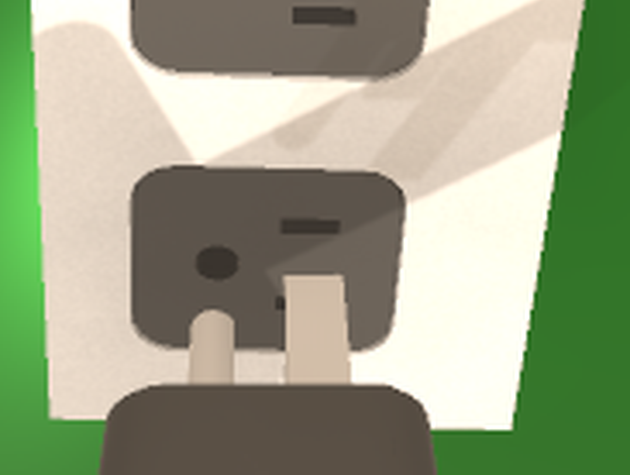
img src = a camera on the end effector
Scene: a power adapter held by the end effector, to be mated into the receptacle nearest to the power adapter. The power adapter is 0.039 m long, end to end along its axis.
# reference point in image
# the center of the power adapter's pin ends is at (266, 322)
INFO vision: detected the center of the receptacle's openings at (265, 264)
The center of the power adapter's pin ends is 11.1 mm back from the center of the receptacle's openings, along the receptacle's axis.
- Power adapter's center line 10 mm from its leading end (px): (267, 410)
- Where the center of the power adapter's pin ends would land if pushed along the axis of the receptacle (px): (266, 236)
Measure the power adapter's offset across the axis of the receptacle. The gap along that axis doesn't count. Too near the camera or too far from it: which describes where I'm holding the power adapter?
Too near the camera.
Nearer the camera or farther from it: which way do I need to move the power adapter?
Farther from it.
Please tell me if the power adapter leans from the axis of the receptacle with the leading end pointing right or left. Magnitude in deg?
0.3° left
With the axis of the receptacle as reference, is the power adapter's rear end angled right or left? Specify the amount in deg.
0.3° right
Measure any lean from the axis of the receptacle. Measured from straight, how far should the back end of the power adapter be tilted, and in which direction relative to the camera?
3.5°, away from the camera
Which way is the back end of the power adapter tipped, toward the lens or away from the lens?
Toward the lens
